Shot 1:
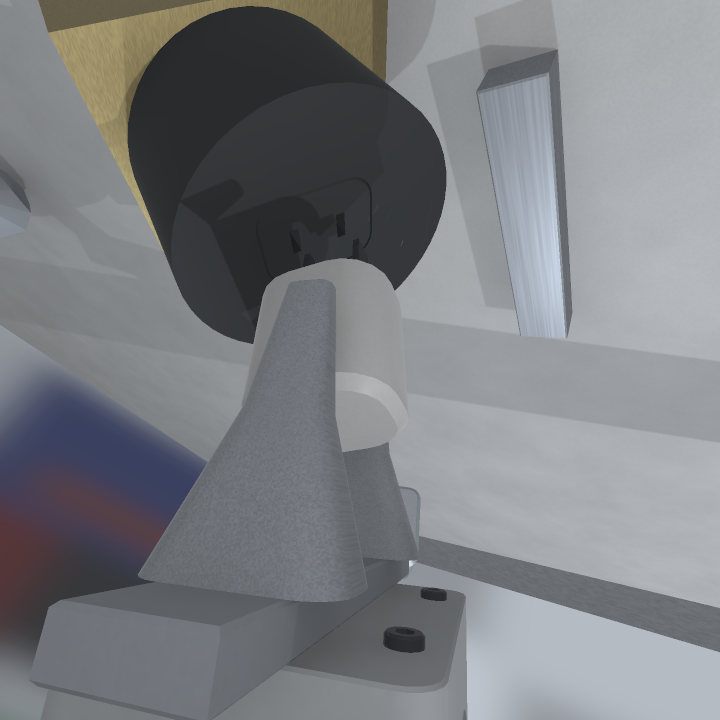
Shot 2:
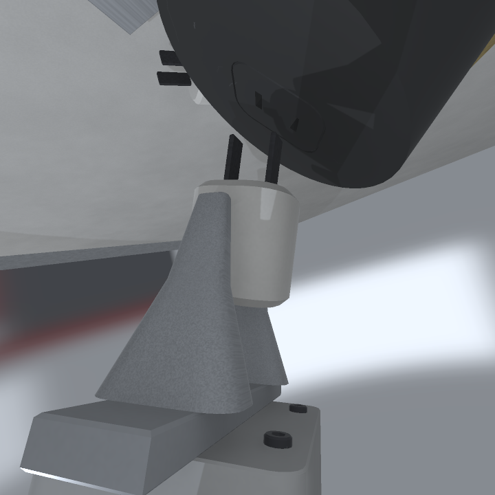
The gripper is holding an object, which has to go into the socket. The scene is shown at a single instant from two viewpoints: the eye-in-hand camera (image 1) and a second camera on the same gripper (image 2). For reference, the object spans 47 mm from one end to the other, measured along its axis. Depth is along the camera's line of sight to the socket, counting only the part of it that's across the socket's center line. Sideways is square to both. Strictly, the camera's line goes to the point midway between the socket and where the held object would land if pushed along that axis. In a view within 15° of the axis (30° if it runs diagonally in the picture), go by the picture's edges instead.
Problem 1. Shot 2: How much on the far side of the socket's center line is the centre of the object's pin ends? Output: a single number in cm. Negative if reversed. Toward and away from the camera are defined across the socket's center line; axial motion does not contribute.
0.01
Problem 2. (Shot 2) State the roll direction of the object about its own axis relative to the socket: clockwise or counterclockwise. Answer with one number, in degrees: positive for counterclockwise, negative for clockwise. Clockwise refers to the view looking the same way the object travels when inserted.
19
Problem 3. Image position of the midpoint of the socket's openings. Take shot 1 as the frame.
(318, 233)
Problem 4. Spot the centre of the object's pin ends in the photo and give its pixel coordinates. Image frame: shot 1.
(336, 255)
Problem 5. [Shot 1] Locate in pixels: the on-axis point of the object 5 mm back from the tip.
(335, 269)
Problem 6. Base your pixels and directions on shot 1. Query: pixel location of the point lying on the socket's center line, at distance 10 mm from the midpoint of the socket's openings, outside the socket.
(335, 256)
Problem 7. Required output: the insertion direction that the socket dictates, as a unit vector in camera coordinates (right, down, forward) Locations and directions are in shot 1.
[-0.47, -0.73, 0.50]
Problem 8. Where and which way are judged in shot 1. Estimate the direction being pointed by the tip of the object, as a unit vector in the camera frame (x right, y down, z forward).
[0.01, -0.81, 0.59]
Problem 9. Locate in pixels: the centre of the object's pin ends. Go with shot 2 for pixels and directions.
(256, 137)
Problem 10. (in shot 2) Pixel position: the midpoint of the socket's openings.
(276, 112)
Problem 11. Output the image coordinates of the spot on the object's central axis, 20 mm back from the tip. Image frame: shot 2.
(247, 204)
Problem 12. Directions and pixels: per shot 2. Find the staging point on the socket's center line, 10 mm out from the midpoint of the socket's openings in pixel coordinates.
(256, 139)
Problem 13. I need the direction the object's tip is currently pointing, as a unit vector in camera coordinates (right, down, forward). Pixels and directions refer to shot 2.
[0.13, -0.99, 0.05]
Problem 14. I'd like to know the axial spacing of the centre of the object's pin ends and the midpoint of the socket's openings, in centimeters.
0.95
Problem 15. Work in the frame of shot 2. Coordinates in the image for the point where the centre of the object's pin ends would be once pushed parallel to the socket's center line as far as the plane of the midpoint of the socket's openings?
(275, 111)
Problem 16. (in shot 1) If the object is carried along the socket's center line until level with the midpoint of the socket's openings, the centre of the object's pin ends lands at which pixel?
(319, 232)
